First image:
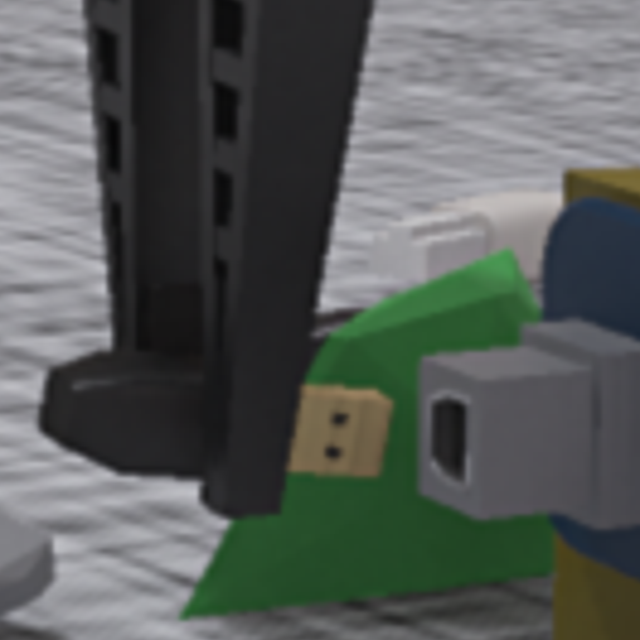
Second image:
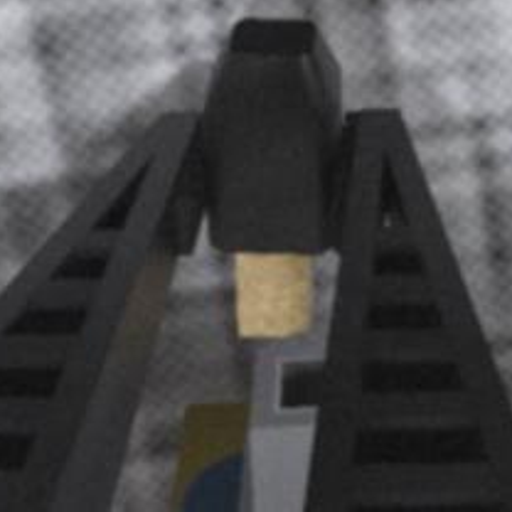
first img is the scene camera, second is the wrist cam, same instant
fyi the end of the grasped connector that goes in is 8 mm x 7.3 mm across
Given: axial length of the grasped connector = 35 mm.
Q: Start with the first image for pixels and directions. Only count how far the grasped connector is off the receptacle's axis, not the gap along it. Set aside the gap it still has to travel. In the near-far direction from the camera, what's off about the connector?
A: It's too near the camera.
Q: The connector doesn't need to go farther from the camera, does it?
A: Yes, it does.
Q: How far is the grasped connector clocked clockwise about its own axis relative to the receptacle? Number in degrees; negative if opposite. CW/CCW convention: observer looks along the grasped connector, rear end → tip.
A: 3.6
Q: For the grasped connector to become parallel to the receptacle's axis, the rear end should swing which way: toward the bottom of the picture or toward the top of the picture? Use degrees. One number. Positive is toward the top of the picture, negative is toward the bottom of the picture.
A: -8.9
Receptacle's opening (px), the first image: [449, 437]
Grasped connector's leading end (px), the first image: [372, 430]
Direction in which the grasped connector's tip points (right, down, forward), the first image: [0.86, 0.13, 0.50]
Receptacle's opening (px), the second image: [316, 383]
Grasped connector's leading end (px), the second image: [277, 312]
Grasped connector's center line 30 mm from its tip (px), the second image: [274, 78]
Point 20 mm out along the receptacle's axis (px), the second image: [310, 223]
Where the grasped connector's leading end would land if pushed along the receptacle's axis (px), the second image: [281, 398]
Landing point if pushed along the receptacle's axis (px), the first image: [466, 420]
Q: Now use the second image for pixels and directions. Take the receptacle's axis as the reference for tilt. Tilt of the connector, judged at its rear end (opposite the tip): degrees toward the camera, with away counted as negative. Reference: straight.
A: 8.8°
